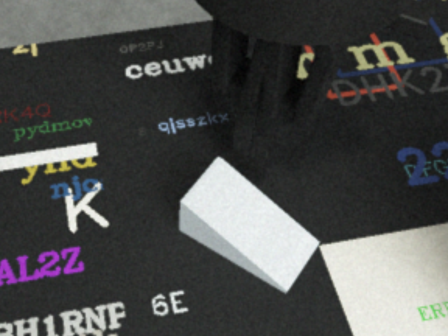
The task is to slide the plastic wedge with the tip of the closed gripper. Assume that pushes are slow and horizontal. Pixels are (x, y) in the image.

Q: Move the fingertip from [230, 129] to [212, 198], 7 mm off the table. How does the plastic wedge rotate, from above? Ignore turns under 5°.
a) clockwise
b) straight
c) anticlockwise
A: c
